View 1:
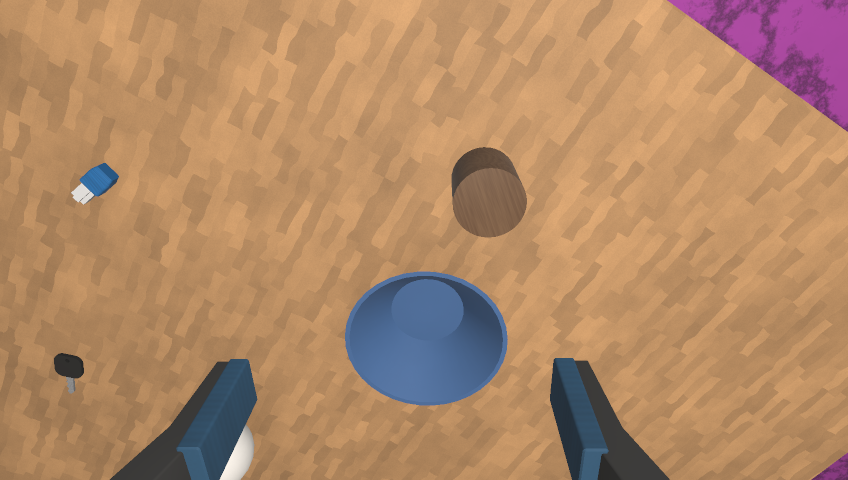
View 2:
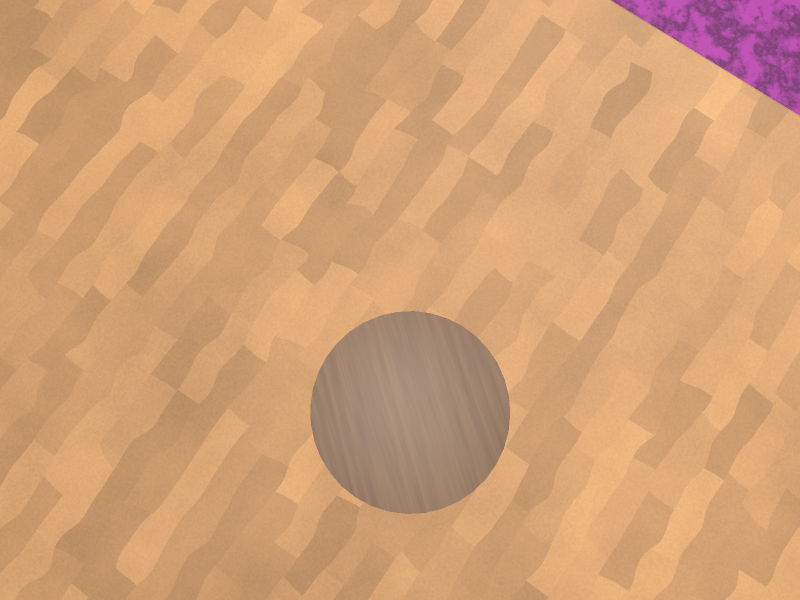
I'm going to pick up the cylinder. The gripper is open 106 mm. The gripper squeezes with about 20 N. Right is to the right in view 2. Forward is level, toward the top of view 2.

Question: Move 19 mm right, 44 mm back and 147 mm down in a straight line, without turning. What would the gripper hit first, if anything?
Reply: Nothing
